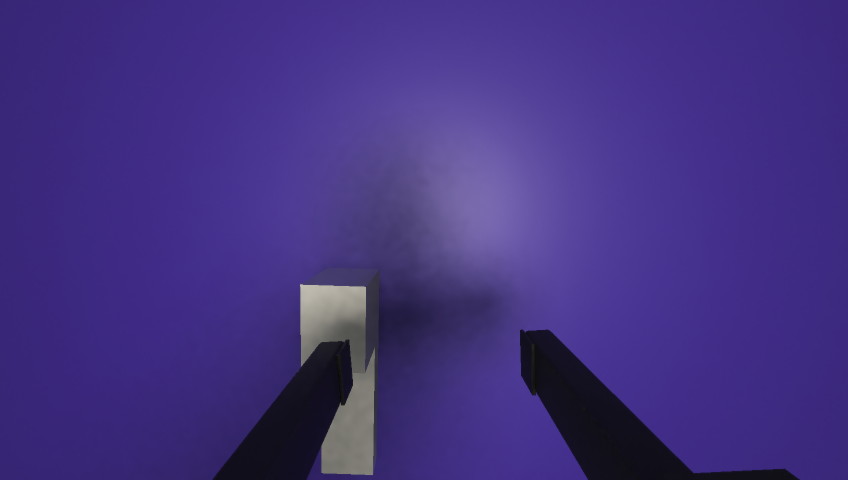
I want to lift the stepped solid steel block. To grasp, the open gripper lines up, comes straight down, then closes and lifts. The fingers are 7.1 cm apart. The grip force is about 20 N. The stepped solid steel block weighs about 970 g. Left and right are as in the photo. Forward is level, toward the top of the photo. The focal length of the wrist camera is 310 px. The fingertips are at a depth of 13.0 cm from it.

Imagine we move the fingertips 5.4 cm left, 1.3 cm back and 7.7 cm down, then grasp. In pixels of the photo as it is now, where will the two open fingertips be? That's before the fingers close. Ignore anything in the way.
(299, 323) and (404, 317)

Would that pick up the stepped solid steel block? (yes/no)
yes

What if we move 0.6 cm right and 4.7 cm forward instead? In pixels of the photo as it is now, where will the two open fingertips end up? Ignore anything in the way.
(363, 252) and (539, 242)

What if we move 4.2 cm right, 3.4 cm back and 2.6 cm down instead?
(445, 400) and (584, 393)
